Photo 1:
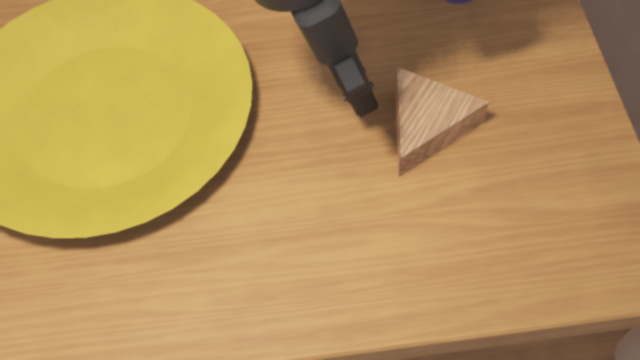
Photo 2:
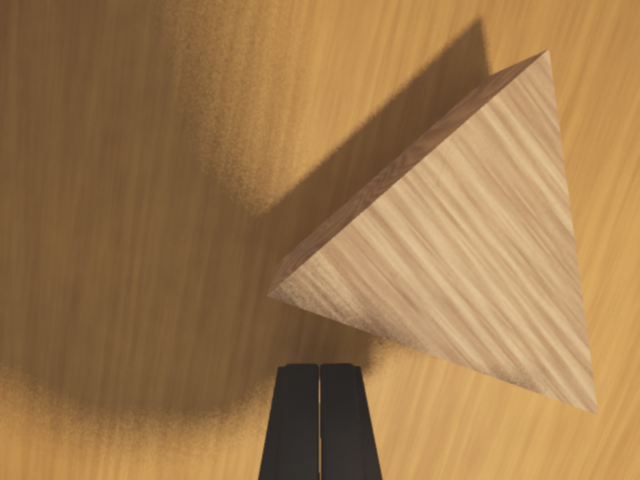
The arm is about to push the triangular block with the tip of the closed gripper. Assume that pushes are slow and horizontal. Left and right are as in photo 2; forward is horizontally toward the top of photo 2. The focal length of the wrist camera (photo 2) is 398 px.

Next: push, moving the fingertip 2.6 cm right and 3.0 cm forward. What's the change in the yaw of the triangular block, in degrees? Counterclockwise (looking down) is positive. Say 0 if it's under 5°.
0

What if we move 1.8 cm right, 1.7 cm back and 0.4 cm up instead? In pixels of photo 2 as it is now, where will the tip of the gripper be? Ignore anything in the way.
[383, 449]

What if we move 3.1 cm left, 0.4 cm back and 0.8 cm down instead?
[215, 385]

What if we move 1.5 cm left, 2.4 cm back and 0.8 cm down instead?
[272, 440]

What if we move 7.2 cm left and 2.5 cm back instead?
[76, 464]
